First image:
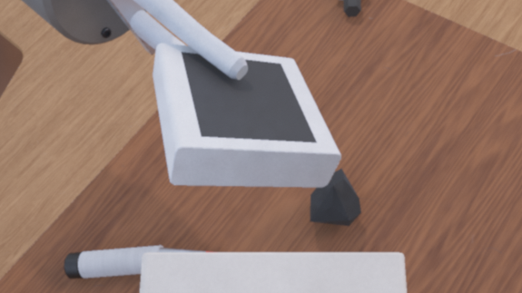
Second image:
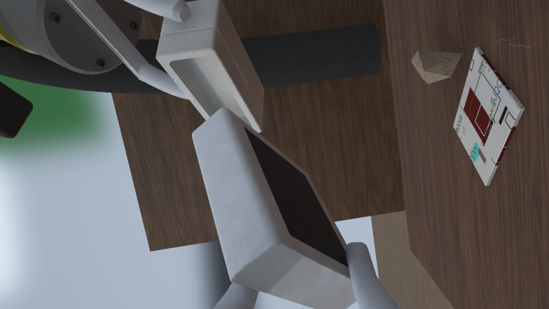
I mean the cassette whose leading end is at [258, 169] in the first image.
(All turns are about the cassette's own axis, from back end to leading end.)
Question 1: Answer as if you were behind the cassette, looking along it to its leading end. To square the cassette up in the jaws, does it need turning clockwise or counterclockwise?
clockwise
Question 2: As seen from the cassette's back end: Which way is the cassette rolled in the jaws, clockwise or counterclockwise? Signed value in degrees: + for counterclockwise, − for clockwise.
34
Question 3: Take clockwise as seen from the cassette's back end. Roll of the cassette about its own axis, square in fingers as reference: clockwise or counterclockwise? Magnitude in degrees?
counterclockwise, 34°
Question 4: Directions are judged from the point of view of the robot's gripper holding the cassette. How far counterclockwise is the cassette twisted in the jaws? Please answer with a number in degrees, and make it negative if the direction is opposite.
34
